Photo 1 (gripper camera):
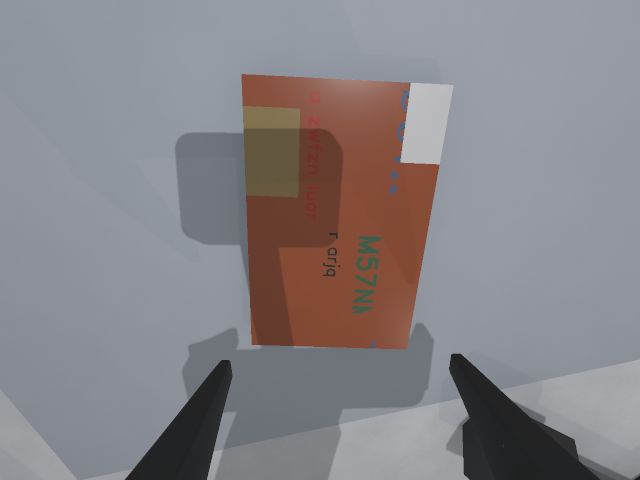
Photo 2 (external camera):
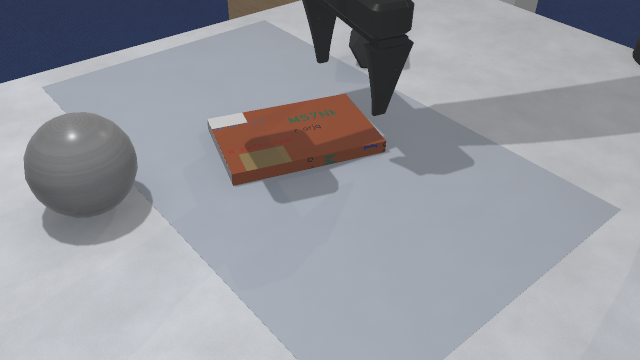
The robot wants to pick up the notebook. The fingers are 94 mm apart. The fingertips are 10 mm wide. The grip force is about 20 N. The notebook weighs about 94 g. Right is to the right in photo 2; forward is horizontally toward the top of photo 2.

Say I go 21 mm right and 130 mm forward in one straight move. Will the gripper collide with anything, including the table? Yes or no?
No
